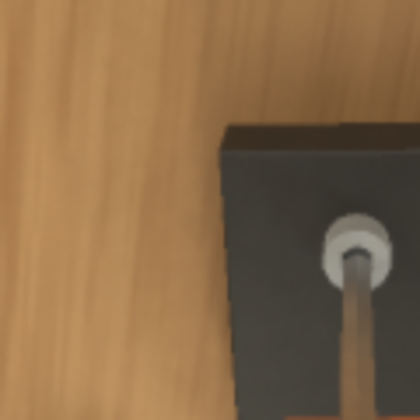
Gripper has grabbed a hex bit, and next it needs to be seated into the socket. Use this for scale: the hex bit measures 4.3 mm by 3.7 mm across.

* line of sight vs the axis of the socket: 24 degrees
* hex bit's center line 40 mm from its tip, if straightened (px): (357, 417)
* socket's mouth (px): (357, 261)
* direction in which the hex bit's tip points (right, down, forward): [0.01, -0.46, 0.89]
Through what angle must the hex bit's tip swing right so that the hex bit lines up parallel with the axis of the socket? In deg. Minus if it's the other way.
0
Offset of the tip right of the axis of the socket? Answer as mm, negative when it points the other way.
0.0
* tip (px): (356, 266)
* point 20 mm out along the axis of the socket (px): (357, 326)
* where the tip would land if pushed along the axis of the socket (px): (356, 262)
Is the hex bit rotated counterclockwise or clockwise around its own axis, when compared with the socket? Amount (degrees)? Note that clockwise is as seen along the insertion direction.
Hard to tell from this view: somewhere between 14 degrees clockwise and 16 degrees counterclockwise. A closer look or another angle would help.
